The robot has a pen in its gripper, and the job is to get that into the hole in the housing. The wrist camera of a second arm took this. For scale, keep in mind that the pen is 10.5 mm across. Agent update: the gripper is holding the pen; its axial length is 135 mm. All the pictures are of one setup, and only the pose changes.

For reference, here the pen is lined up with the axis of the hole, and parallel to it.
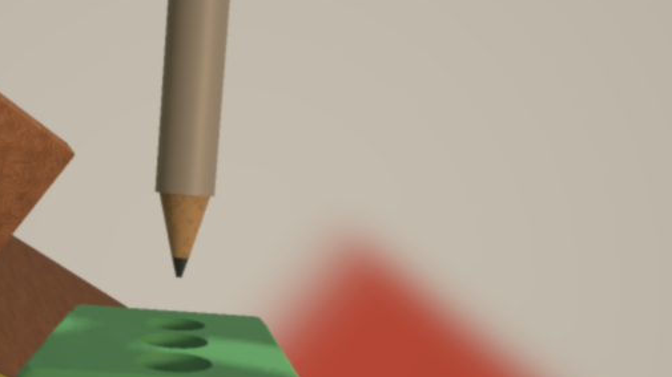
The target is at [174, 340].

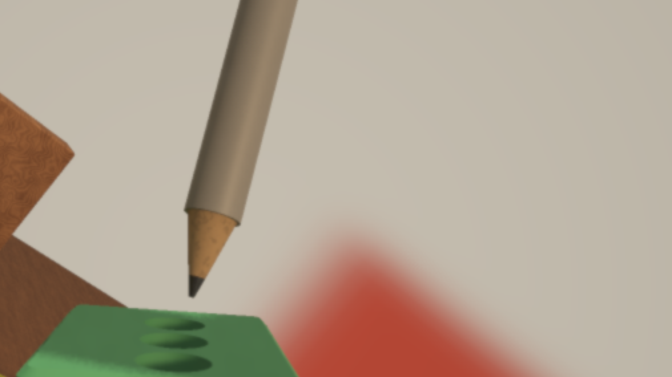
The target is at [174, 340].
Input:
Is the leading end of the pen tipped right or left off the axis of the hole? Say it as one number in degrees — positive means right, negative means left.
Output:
-10
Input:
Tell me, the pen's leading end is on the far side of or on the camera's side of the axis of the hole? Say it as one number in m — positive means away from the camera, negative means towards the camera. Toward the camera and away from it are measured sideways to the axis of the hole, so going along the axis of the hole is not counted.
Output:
-0.0026
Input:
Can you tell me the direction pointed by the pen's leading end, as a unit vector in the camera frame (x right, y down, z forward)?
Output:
[-0.25, 0.96, -0.12]

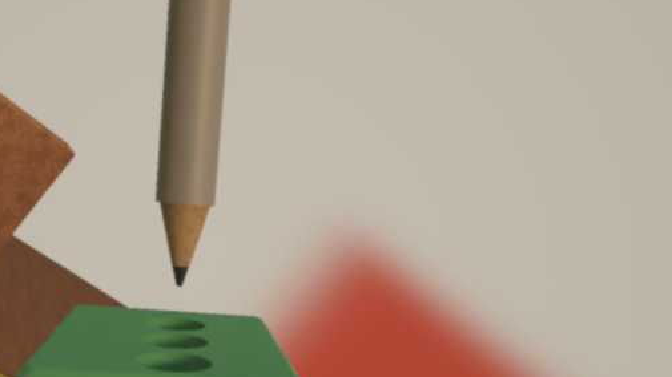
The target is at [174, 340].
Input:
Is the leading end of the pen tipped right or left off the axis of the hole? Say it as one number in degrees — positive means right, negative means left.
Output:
0
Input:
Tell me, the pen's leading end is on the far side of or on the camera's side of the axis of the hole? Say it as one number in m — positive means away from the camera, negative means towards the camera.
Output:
0.0003
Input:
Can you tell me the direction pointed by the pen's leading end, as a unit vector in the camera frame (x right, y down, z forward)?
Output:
[-0.08, 0.99, 0.14]

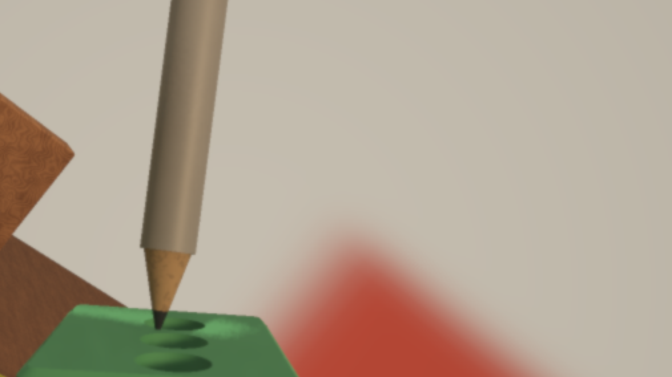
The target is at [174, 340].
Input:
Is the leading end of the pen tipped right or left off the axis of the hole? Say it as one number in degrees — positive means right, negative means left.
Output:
-3
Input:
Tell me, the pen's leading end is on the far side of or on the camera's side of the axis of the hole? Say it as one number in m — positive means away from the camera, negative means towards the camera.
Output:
0.0045
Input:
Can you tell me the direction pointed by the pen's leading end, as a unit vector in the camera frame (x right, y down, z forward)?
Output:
[-0.13, 0.99, 0.02]

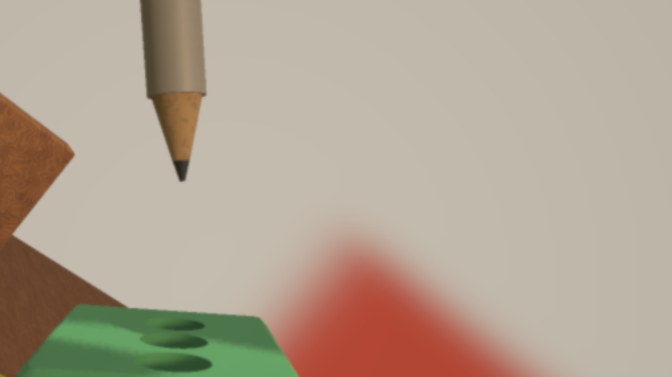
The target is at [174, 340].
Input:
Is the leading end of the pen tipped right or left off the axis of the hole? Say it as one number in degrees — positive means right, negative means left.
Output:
8
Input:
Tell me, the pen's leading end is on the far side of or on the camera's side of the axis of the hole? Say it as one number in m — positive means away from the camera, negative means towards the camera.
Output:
0.0018
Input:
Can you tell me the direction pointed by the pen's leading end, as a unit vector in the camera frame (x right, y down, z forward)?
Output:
[0.06, 0.99, 0.14]

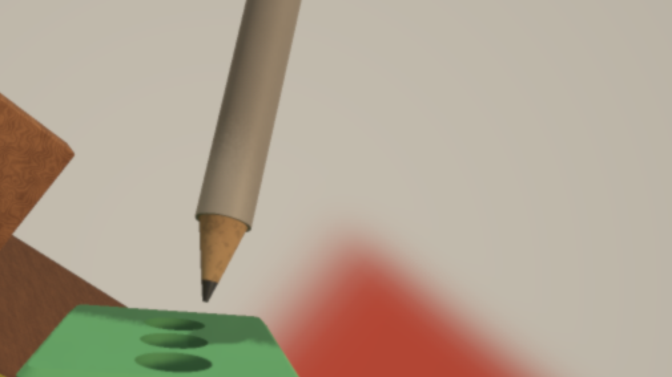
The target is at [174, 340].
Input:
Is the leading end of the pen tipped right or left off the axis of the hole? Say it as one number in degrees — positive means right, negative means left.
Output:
-9
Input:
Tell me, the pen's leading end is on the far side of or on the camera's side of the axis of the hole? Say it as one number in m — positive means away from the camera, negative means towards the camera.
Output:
-0.0022
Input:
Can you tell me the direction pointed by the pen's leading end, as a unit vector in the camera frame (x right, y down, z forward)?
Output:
[-0.21, 0.96, -0.19]

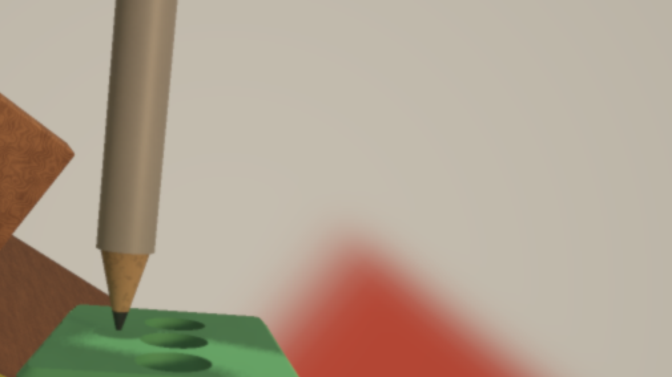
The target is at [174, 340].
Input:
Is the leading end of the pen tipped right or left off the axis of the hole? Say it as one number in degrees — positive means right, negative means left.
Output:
-1
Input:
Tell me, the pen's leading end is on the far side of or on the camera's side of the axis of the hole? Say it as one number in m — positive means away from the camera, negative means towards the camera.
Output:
0.0026
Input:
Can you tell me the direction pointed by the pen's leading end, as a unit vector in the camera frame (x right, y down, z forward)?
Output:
[-0.11, 0.98, 0.15]

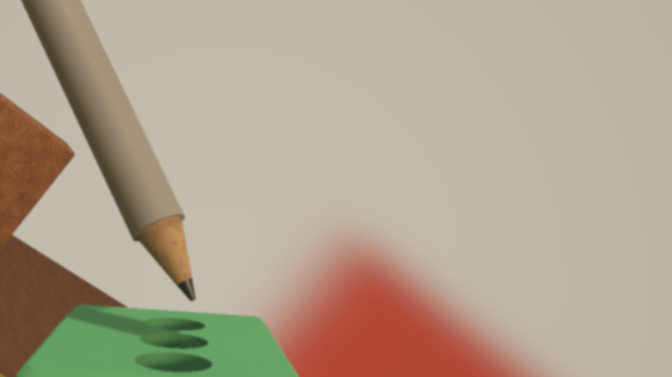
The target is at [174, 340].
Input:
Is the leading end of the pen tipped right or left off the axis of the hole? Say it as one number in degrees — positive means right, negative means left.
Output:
29
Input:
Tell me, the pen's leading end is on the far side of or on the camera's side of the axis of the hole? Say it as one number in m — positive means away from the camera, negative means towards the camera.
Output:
0.0001
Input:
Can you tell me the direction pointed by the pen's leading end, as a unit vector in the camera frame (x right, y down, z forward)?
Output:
[0.43, 0.89, -0.14]
